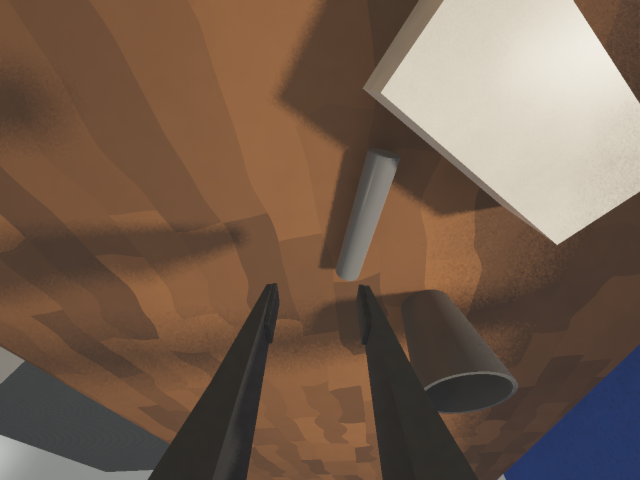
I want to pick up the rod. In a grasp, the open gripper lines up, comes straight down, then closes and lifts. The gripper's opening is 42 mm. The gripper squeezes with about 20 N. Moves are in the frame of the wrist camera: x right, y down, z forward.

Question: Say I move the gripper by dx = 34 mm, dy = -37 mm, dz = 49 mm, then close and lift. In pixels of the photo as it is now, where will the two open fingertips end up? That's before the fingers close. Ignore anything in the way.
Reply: [335, 229] and [392, 230]

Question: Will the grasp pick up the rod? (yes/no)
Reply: no
